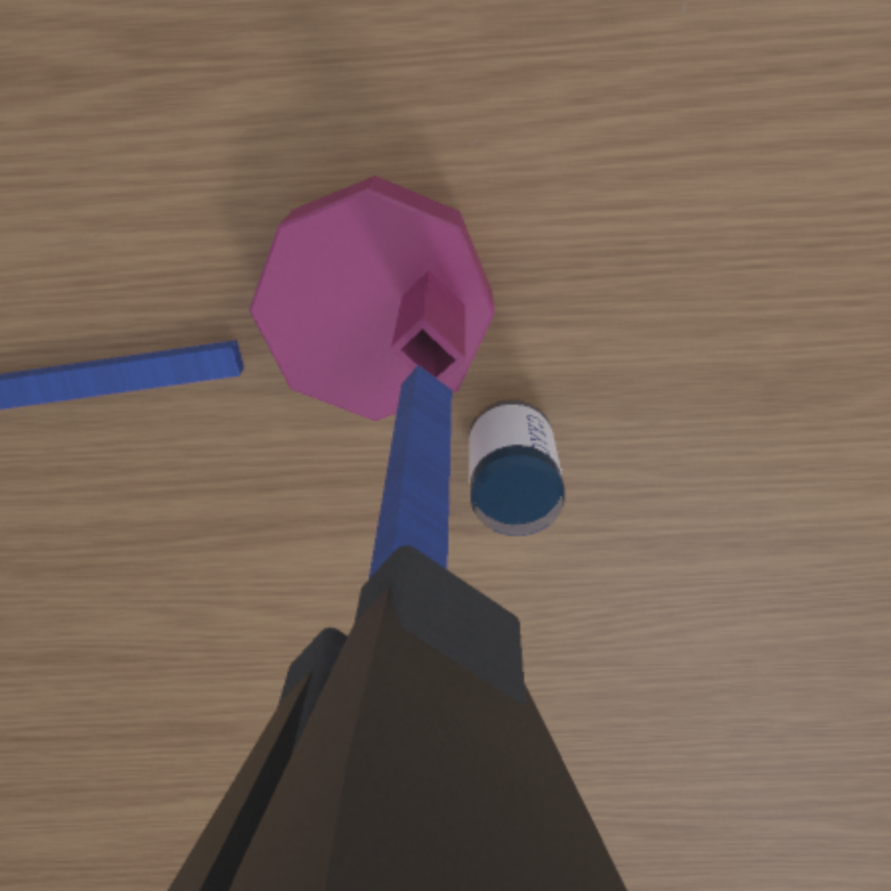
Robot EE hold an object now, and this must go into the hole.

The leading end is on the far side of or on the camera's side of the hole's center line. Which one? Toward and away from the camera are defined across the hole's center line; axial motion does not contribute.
far side
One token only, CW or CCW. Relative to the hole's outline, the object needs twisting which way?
CW
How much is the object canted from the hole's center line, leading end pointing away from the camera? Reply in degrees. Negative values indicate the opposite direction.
0
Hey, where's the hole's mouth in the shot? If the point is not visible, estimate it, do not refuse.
[428, 354]
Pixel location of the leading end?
[426, 386]
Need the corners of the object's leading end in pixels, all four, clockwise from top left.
[417, 364], [452, 389], [435, 408], [401, 383]
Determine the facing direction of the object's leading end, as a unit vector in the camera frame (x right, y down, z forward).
[0.01, -0.36, 0.93]
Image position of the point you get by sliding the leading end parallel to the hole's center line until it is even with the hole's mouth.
[428, 369]
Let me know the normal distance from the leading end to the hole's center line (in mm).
4 mm
